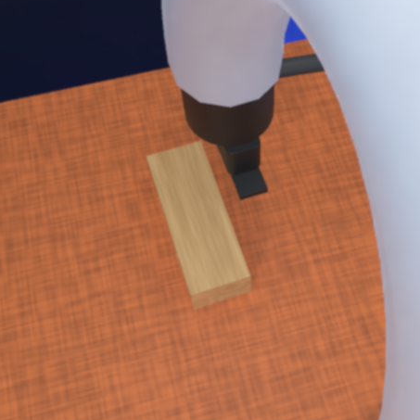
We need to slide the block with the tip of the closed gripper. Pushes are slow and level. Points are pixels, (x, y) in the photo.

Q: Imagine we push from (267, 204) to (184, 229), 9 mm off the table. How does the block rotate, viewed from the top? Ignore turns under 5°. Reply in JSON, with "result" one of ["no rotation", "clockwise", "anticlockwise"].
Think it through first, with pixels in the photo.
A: In the photo, it goes mostly left.
The center of mass is at (197, 222).
The push's line passes through the center of mass.
Pushing left, through the center of mass, slides it with almost no turn.
Answer: {"result": "no rotation"}
